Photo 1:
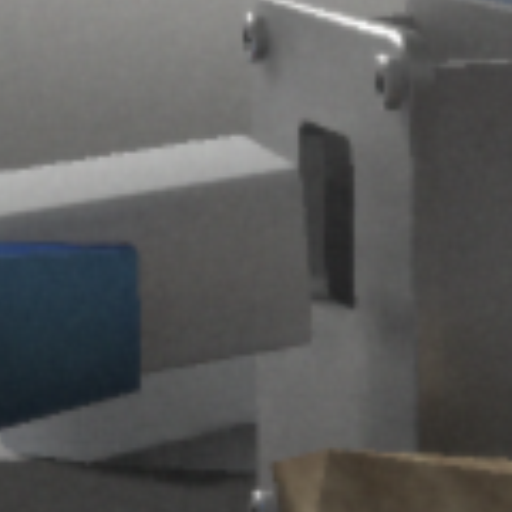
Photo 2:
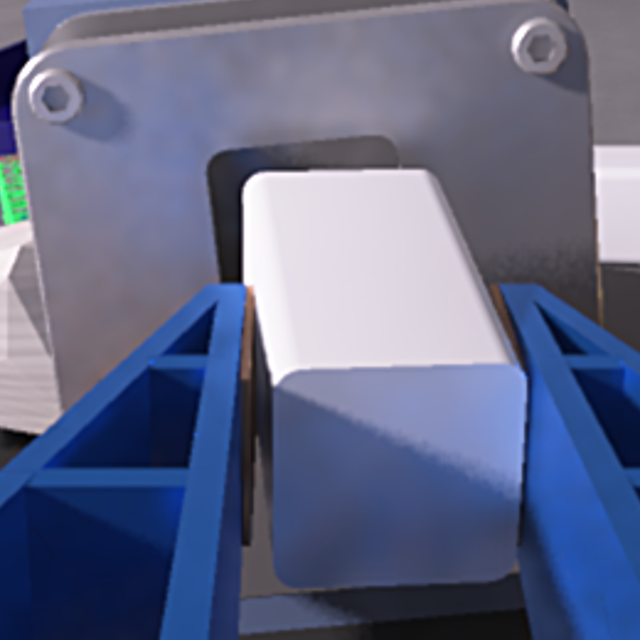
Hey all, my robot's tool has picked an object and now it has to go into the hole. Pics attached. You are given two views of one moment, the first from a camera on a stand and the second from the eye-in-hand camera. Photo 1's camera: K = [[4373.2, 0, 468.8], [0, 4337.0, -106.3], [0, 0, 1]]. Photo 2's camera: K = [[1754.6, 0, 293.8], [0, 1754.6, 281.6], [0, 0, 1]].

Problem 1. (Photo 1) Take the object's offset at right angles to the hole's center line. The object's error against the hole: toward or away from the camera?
Toward
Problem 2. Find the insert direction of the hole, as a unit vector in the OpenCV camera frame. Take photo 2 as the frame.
[0.00, -0.31, 0.95]
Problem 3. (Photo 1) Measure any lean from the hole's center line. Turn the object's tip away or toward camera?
toward
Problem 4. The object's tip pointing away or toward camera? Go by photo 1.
away
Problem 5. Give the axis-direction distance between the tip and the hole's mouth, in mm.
7.4 mm
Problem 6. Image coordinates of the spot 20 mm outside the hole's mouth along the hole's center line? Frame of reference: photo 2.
(310, 289)
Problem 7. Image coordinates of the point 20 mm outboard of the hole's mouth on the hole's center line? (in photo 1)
(162, 229)
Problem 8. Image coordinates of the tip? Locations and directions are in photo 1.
(274, 238)
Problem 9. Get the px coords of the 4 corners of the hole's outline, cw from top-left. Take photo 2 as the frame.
(203, 152), (396, 132), (412, 315), (225, 333)
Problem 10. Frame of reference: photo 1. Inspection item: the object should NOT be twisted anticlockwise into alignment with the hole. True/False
False
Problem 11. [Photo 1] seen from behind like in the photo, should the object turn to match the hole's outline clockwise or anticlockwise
anticlockwise
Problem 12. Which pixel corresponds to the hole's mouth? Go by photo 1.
(326, 219)
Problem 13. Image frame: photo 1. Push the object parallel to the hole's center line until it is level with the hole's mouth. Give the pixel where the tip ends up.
(335, 234)
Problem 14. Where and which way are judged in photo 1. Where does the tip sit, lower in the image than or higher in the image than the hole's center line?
lower
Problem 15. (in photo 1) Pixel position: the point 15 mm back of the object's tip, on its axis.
(153, 259)
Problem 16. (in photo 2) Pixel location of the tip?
(341, 262)
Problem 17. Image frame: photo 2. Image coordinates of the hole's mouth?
(309, 234)
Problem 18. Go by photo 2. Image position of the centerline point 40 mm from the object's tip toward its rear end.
(385, 429)
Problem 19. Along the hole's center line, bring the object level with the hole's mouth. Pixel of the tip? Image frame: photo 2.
(339, 242)
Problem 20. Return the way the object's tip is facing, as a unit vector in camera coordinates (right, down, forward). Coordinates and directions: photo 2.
[-0.08, -0.39, 0.92]
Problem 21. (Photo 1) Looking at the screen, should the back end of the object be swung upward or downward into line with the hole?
upward
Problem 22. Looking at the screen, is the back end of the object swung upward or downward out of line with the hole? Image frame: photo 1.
downward
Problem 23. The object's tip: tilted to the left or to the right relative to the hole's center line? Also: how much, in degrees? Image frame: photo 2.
left, 4°
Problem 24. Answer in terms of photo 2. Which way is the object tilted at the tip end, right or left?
Left
